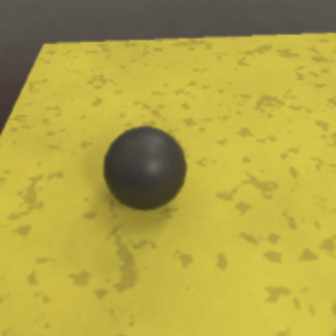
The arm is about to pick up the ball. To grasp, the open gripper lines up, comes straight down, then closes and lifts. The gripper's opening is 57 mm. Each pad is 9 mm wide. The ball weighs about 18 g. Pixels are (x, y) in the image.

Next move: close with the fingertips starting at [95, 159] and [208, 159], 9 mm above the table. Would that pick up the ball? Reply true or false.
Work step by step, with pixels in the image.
Way in: clear.
The fingers overlap it by 24 mm from their tips.
They meet a corner or a slope.
That's too steep for friction to hold.
Answer: false
